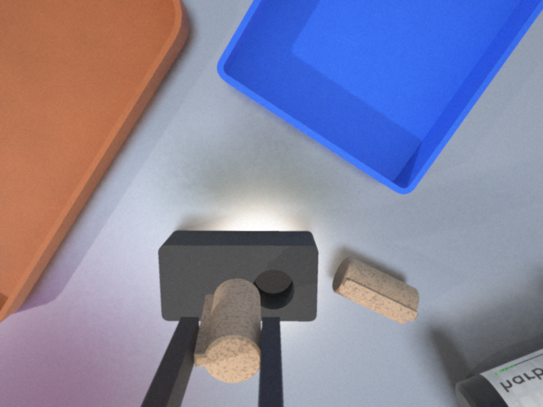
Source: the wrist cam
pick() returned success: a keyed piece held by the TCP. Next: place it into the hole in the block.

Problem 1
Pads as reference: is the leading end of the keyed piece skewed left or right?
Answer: Left
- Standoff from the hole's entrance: 15.3 mm
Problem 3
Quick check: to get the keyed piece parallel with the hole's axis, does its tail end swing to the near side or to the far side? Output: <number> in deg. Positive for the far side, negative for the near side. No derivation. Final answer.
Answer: -7
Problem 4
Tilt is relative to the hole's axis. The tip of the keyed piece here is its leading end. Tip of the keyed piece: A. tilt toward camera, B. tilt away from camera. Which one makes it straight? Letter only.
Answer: B
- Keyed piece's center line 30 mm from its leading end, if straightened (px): (229, 338)
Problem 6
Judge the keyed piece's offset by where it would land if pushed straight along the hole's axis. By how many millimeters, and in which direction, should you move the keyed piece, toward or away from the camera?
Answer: 2.0 mm away from the camera
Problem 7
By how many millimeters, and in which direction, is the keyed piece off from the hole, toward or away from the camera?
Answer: 2.0 mm toward the camera
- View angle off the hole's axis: 24°
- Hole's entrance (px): (273, 289)
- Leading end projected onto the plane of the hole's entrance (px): (239, 282)
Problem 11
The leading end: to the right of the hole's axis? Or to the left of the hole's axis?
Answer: Left
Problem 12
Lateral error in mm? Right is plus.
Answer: -14.5 mm
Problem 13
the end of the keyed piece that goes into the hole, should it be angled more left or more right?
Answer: right
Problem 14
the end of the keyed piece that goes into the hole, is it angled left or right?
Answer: left
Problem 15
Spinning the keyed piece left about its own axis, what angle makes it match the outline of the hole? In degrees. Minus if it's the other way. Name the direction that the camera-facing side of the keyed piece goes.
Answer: 0
